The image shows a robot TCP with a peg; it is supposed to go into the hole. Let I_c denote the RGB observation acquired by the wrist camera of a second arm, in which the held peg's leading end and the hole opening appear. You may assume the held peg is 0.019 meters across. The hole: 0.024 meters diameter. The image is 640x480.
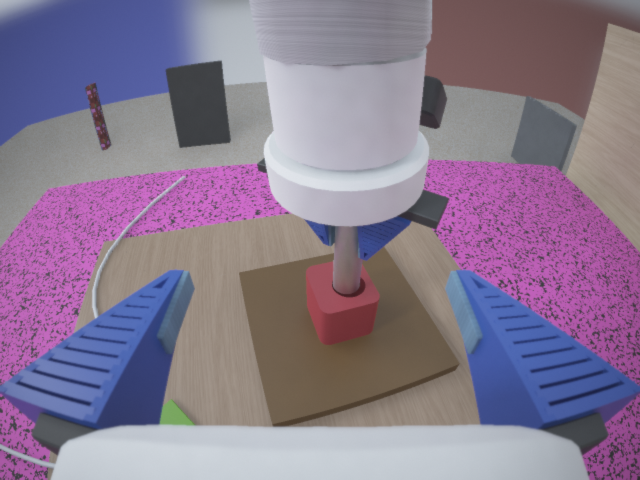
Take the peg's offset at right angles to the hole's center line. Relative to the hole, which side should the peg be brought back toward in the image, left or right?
Right
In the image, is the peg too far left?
Yes
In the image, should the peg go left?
No
